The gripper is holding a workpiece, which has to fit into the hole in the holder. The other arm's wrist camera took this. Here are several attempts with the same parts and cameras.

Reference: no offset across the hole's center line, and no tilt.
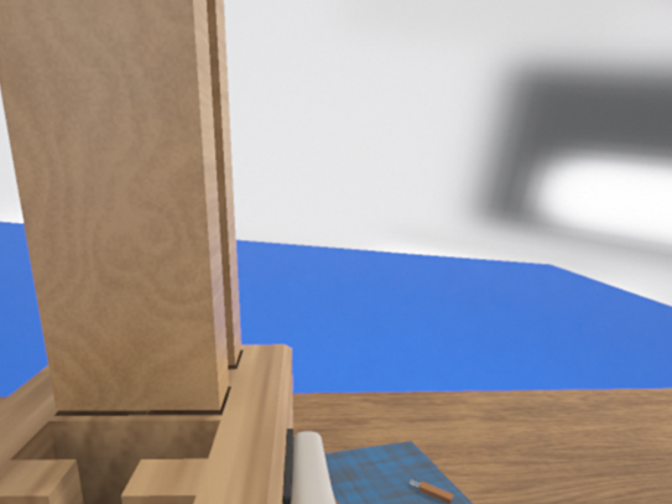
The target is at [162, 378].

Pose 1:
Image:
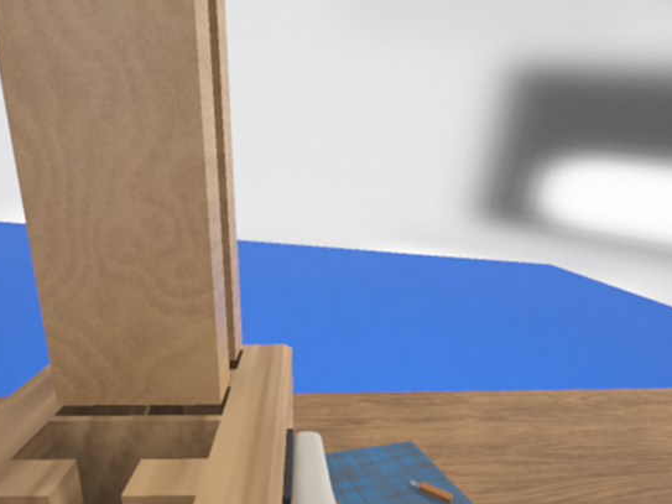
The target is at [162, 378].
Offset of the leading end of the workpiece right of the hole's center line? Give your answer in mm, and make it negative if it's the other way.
0.4
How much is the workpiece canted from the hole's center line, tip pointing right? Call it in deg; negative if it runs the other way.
0
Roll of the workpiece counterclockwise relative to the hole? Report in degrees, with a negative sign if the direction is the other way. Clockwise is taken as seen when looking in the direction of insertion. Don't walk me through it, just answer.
0
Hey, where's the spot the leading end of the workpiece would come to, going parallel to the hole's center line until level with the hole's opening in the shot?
[163, 377]
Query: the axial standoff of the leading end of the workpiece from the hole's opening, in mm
2.2 mm

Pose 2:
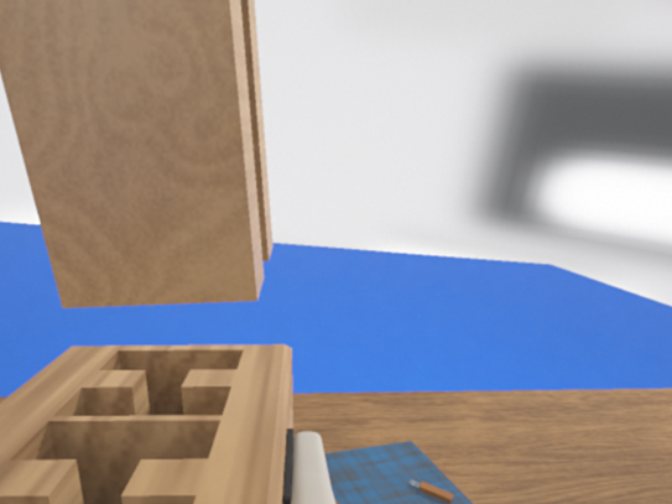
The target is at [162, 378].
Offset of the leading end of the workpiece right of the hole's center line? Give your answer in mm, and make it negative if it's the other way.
7.5
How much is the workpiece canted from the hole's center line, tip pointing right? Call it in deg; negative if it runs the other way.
4
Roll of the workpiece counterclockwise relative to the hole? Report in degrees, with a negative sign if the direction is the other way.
-1
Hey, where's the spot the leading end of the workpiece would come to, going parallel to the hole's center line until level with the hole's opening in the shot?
[194, 396]
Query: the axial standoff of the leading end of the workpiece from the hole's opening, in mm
31.5 mm

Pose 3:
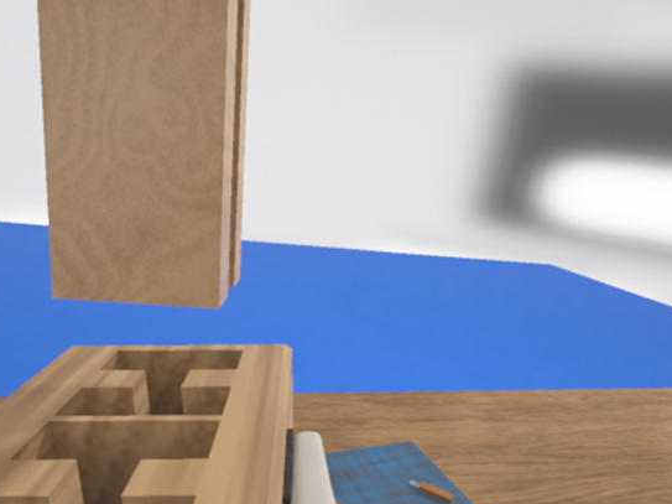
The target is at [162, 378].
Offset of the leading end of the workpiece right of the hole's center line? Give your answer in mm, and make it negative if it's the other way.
1.7
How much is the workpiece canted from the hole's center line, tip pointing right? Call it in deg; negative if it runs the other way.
-5
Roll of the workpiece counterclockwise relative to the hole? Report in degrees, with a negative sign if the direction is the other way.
0
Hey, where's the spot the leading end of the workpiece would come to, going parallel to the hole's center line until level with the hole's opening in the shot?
[168, 369]
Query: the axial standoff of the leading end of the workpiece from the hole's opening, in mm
23.8 mm
